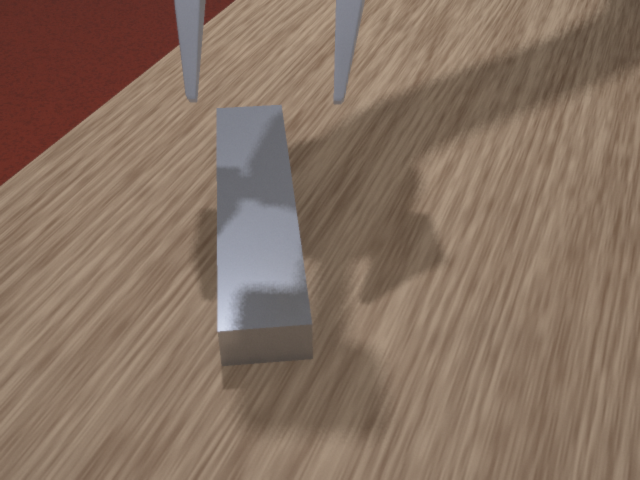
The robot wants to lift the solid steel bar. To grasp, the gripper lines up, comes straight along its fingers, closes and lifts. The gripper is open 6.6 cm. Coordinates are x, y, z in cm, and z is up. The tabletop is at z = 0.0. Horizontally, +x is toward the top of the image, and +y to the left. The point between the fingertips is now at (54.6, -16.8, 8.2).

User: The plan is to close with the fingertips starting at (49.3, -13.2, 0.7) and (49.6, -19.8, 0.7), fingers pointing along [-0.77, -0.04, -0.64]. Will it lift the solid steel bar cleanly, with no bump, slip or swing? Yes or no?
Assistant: No
